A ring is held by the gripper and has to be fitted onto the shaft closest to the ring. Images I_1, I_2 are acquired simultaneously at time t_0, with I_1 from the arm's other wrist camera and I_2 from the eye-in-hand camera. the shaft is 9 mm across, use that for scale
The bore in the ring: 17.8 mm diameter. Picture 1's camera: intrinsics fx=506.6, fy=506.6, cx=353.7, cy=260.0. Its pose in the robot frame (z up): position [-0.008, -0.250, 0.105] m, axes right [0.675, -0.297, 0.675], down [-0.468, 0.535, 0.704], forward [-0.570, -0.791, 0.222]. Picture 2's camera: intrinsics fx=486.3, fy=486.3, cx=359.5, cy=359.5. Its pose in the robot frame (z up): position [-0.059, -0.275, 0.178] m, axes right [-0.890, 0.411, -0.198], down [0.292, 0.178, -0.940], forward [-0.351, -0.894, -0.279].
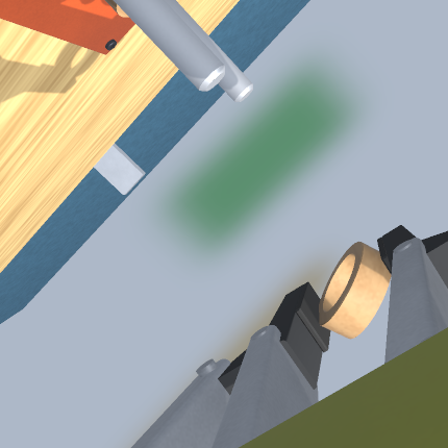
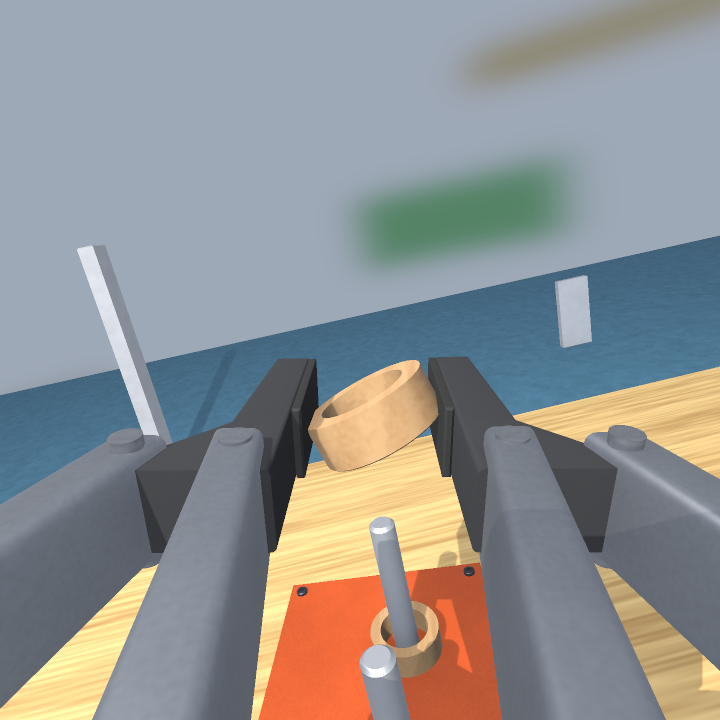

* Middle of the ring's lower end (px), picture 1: [338, 282]
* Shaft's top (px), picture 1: [215, 81]
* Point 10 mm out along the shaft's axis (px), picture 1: [244, 112]
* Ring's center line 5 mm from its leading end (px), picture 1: [354, 290]
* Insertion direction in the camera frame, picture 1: [-0.67, -0.70, -0.22]
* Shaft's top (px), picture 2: [376, 656]
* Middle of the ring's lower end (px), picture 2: [384, 433]
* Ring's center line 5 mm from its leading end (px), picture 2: [372, 411]
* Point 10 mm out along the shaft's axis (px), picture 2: [368, 623]
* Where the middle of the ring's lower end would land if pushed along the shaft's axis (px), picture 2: [431, 662]
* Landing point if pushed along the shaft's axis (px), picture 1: [176, 117]
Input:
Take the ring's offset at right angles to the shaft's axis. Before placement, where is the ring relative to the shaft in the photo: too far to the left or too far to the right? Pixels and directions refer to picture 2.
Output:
It's too far to the right.
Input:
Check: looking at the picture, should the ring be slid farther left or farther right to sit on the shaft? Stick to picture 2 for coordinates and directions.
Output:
Farther left
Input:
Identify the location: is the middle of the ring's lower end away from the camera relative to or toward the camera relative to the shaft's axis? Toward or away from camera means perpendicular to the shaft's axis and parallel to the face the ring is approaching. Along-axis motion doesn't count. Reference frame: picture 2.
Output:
Toward
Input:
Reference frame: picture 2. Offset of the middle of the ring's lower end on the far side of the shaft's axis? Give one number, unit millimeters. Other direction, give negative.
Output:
-5.1
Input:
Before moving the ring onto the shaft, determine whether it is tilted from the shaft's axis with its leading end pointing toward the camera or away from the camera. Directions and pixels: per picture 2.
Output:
Toward
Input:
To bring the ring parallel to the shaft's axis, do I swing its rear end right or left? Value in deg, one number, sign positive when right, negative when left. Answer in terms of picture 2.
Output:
16.8
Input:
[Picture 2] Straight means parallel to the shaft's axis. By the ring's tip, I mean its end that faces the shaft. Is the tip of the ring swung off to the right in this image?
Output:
Yes.
